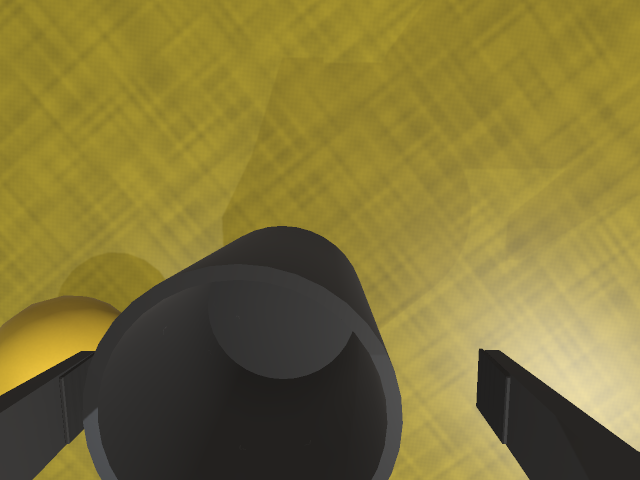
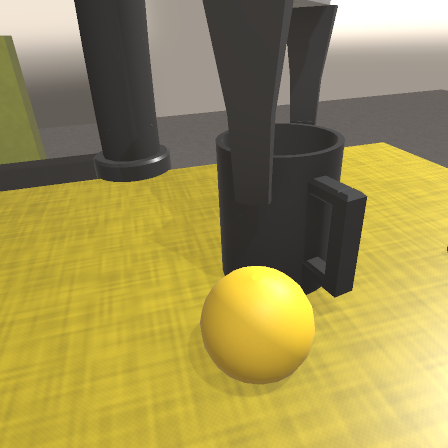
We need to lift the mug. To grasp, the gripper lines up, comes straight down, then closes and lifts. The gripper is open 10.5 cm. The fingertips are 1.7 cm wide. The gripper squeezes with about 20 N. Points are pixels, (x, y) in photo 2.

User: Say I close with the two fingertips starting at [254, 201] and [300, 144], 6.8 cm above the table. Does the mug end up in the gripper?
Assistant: Yes
